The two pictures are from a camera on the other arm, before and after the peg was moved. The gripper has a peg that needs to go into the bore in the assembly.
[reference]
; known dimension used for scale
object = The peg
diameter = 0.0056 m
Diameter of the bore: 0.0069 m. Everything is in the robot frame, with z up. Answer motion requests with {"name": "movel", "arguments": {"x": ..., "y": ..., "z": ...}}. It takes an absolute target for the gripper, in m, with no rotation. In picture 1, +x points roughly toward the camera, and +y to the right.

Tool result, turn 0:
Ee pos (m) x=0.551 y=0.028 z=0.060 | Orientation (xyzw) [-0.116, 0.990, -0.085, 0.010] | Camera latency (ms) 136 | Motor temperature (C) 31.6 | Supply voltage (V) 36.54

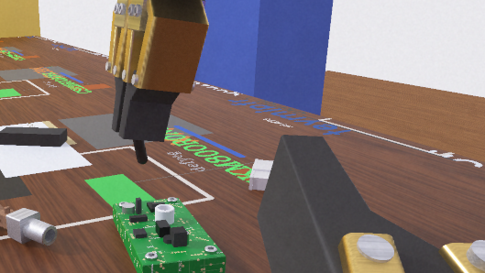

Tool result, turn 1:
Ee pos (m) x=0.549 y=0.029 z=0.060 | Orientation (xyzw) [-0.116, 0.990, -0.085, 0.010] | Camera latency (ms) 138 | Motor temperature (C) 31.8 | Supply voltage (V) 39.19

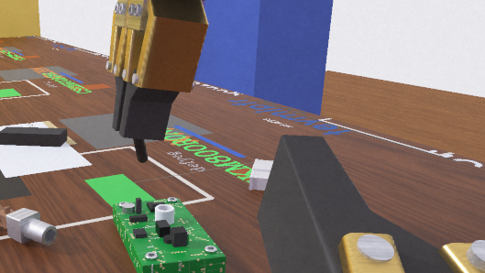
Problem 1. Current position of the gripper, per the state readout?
x=0.549 y=0.029 z=0.060

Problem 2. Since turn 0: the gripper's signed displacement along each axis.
x=-0.002 y=0.001 z=0.000

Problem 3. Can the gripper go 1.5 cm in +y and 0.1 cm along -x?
{"name": "movel", "arguments": {"x": 0.548, "y": 0.044, "z": 0.060}}
